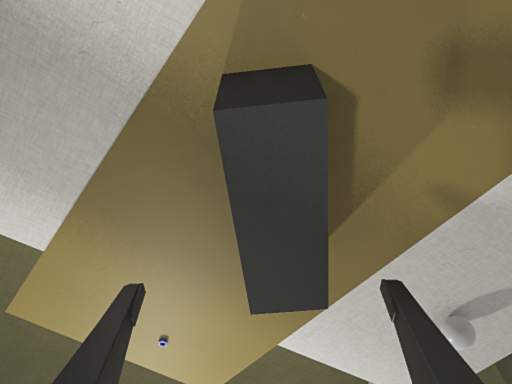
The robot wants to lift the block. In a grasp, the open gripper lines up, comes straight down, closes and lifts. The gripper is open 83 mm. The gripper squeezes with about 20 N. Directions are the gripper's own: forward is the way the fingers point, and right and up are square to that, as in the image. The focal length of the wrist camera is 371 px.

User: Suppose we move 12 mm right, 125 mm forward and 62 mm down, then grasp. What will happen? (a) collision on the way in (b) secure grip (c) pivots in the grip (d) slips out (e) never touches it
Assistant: b
